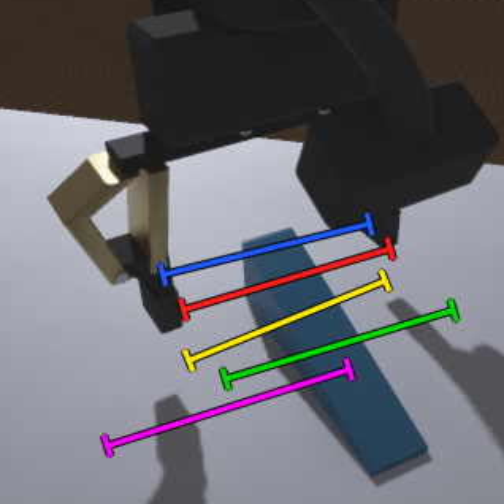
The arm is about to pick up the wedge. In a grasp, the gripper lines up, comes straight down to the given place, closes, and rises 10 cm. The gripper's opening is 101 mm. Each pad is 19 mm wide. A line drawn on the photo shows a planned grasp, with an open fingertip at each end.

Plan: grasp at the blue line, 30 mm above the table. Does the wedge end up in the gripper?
Yes.
